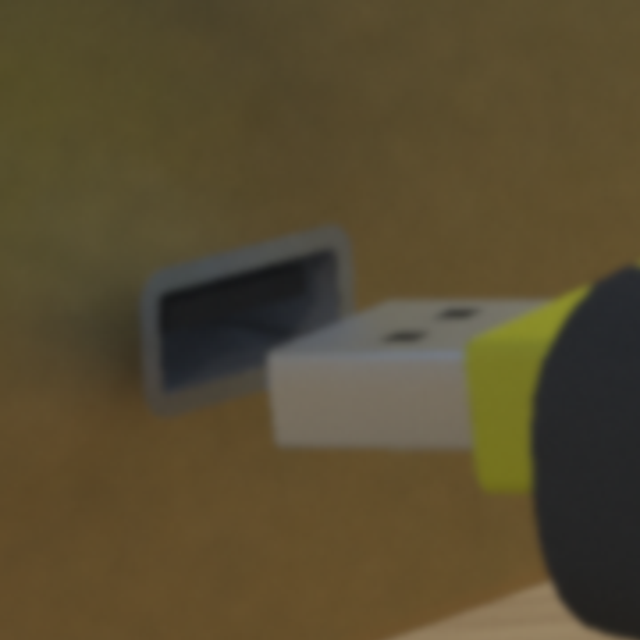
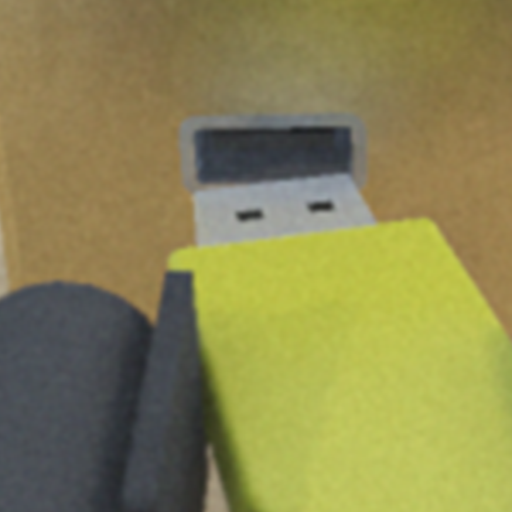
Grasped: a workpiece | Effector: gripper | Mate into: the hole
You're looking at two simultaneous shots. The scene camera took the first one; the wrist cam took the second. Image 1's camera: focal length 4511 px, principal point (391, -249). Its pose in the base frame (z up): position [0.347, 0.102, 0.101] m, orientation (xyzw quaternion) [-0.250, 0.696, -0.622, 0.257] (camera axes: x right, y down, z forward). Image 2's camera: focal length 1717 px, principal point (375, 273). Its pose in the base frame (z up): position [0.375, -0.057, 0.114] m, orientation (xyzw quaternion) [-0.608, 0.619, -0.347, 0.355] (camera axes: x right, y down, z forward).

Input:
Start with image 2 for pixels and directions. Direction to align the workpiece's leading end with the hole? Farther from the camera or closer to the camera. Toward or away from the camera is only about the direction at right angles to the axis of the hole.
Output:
Closer
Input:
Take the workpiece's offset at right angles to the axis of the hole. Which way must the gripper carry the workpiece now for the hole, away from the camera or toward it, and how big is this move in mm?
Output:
Toward the camera, 1.9 mm.
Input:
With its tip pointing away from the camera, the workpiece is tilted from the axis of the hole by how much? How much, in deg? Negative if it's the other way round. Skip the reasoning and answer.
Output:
+5.8
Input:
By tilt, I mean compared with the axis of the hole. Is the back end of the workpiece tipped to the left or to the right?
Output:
right
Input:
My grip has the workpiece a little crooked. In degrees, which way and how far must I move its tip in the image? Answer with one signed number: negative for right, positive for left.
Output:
-12.6°
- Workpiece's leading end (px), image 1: (331, 372)
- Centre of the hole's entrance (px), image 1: (250, 319)
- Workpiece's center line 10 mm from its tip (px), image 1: (519, 373)
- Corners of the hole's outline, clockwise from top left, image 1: (156, 293), (335, 245), (340, 344), (161, 396)
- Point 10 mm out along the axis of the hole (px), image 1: (406, 344)
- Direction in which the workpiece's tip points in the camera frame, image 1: [-0.87, 0.06, 0.49]
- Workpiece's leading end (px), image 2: (272, 208)
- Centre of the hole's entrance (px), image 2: (273, 155)
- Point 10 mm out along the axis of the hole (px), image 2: (267, 216)
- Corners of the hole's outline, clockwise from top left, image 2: (192, 128), (351, 125), (353, 181), (196, 184)
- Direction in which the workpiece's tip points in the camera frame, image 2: [-0.24, -0.43, 0.87]
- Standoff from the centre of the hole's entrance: 5.1 mm
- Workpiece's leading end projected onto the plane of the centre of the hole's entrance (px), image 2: (275, 177)
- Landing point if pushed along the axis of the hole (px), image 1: (253, 359)
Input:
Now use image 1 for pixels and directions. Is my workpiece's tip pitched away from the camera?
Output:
No.
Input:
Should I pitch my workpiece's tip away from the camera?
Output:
Yes.
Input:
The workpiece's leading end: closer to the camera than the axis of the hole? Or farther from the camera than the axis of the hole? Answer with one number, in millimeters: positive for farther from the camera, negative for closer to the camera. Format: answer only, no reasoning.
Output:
+0.6
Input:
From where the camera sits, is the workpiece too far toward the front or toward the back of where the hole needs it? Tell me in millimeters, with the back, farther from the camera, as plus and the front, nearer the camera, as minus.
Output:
+0.6 mm
